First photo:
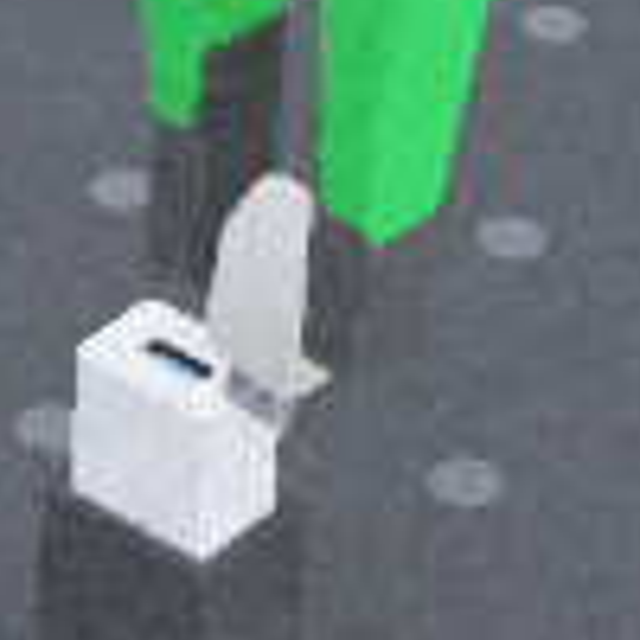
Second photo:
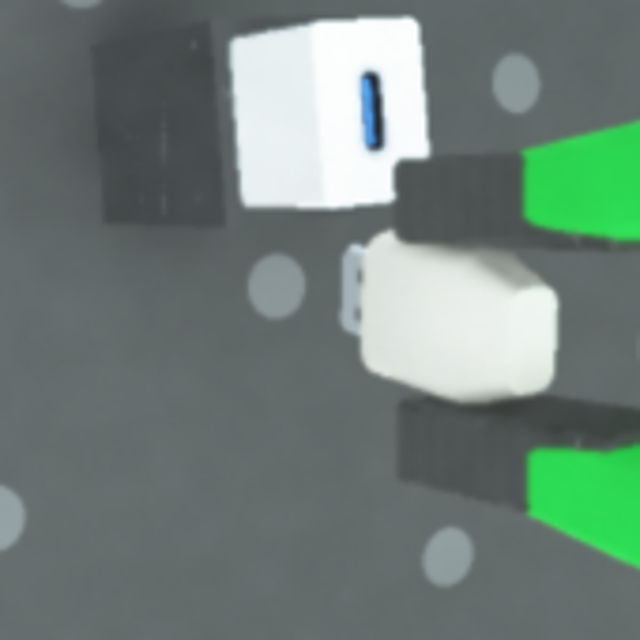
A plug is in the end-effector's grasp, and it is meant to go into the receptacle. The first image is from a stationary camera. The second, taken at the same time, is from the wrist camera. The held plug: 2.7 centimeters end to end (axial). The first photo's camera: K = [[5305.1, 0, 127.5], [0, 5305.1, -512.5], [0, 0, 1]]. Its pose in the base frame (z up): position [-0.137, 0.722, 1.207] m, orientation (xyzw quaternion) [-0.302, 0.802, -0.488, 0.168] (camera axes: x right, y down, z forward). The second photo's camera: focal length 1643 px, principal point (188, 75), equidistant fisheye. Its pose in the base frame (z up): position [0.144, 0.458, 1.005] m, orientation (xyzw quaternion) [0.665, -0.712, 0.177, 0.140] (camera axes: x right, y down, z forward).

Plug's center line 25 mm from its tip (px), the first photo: (291, 219)
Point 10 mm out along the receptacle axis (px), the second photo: (427, 106)
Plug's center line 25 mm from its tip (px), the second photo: (515, 336)

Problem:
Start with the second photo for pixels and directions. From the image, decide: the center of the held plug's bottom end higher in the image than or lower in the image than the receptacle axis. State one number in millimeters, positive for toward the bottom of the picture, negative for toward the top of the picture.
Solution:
18

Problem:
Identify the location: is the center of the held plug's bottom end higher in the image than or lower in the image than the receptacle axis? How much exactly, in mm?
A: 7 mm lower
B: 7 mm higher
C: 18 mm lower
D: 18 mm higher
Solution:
C

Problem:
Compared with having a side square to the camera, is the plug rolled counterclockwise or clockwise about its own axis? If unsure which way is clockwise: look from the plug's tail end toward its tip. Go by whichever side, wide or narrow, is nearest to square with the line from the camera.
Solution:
Counterclockwise
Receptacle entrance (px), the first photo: (178, 359)
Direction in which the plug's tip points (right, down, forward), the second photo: [-0.46, -0.05, 0.88]
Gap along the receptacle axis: 7 mm
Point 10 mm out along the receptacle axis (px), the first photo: (181, 282)

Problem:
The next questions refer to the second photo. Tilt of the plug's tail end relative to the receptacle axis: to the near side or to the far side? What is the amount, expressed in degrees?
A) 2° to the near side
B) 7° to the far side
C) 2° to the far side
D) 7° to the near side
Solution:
C

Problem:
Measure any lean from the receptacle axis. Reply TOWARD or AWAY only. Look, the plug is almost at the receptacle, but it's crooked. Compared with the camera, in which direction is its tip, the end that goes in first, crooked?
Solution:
TOWARD

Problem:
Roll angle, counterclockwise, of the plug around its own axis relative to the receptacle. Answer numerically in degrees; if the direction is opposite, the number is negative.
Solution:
-2

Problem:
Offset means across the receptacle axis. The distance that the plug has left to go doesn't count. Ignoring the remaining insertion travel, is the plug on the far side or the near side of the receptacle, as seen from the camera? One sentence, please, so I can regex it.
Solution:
It is on the near side.

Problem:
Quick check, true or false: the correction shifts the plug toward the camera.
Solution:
False
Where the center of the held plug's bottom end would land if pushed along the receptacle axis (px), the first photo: (252, 464)
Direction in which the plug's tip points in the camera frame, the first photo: [-0.13, 0.85, 0.51]
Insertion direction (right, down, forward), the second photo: [-0.43, 0.07, 0.90]

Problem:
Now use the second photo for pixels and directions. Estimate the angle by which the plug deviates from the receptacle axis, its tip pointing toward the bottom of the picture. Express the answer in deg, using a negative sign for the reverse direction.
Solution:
-7

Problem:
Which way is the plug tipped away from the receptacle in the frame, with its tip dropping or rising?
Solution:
rising
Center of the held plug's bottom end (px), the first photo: (255, 409)
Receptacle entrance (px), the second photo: (372, 111)
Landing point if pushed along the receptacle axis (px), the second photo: (315, 285)
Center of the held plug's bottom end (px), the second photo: (351, 288)

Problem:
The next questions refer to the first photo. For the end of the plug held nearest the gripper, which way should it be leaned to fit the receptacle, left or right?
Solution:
left

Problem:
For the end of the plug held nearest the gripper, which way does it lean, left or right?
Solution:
right
